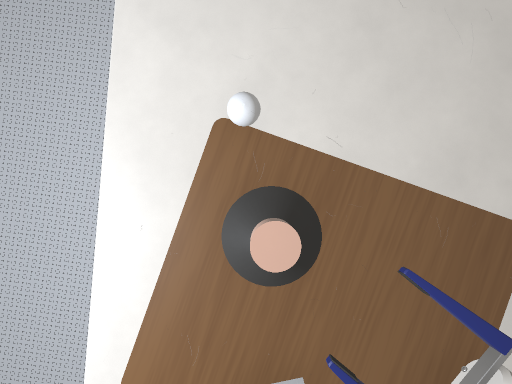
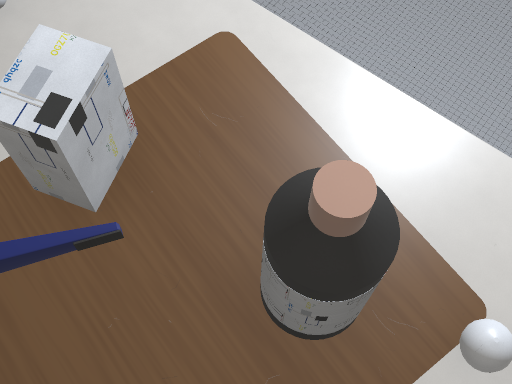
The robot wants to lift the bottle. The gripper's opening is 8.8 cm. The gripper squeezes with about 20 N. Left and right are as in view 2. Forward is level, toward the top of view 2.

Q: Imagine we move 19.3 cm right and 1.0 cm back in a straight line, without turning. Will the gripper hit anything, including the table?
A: Yes
